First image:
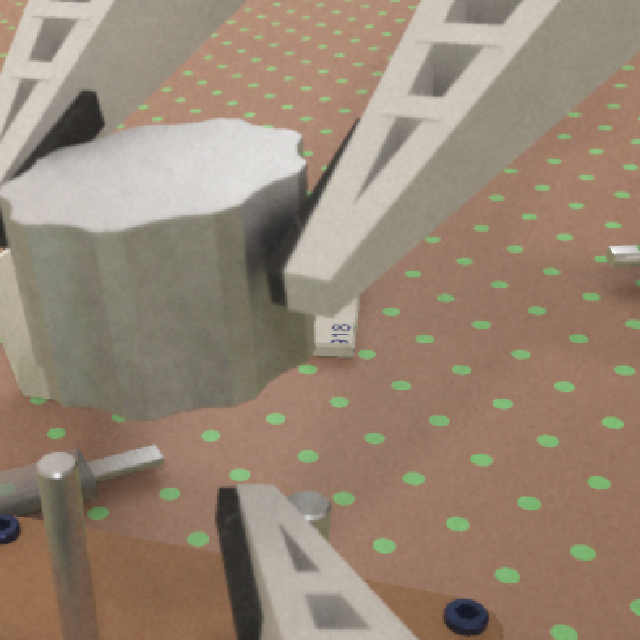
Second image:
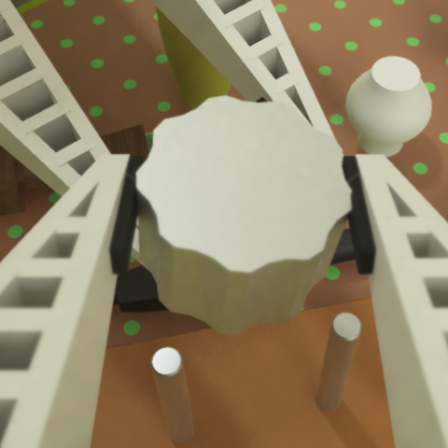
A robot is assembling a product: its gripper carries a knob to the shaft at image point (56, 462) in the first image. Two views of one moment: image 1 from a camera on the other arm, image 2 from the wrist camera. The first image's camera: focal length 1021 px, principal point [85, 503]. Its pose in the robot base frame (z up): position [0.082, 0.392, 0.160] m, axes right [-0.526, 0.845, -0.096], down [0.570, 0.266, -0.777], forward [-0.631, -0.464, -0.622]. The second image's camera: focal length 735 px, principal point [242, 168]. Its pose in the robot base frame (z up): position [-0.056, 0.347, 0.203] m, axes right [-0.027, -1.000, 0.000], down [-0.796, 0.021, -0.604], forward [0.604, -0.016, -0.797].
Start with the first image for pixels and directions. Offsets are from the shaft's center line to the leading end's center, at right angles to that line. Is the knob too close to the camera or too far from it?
Too close

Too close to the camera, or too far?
Too close.

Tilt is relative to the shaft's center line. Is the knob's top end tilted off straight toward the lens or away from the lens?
Away from the lens, 3 degrees.

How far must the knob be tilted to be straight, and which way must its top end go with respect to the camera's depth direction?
3 degrees, top end toward the camera
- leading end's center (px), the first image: [174, 347]
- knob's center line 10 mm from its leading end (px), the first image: [161, 255]
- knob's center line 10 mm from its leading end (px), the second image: [240, 210]
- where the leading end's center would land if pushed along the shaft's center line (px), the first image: [182, 517]

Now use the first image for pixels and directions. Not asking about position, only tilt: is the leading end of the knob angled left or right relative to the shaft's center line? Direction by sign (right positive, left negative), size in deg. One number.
4

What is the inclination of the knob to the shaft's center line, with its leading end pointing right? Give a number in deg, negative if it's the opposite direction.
4
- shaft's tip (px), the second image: [346, 325]
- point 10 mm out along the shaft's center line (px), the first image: [46, 396]
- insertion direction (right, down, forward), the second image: [0.00, 0.60, 0.80]
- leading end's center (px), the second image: [234, 247]
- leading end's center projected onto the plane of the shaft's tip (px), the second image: [235, 313]
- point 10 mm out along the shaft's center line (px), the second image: [353, 298]
